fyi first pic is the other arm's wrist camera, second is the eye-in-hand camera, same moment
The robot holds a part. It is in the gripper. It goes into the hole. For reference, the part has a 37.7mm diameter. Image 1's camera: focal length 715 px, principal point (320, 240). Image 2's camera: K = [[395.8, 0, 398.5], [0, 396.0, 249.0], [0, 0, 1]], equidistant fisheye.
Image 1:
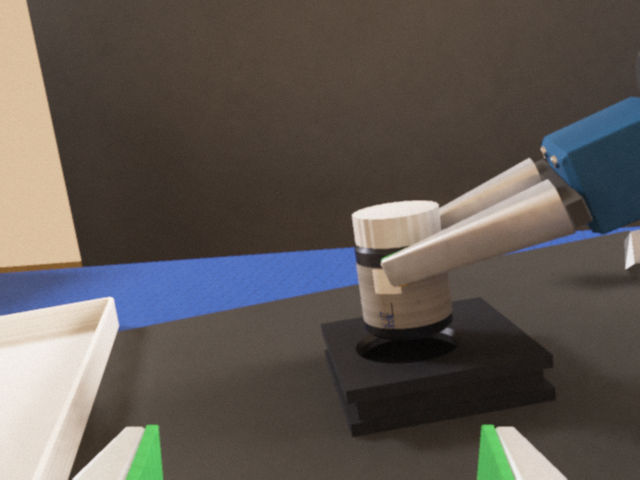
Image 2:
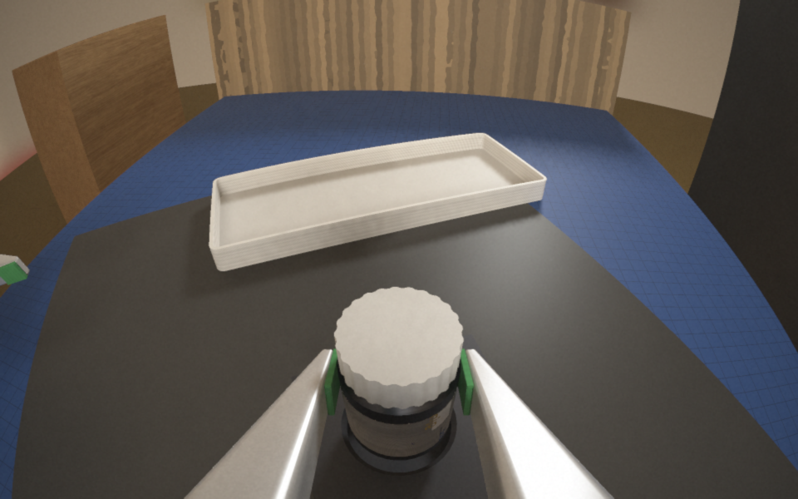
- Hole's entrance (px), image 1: (408, 342)
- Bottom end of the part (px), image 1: (409, 326)
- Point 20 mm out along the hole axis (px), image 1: (402, 298)
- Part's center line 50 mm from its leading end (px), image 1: (395, 212)
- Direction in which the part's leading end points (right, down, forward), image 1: [0.14, 0.97, 0.20]
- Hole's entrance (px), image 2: (399, 422)
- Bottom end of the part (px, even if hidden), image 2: (399, 416)
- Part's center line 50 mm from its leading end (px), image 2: (398, 333)
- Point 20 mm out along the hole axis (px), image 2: (399, 397)
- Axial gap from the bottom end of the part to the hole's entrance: 7.5 mm
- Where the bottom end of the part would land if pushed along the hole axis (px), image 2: (399, 425)
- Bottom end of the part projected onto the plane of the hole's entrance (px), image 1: (411, 342)
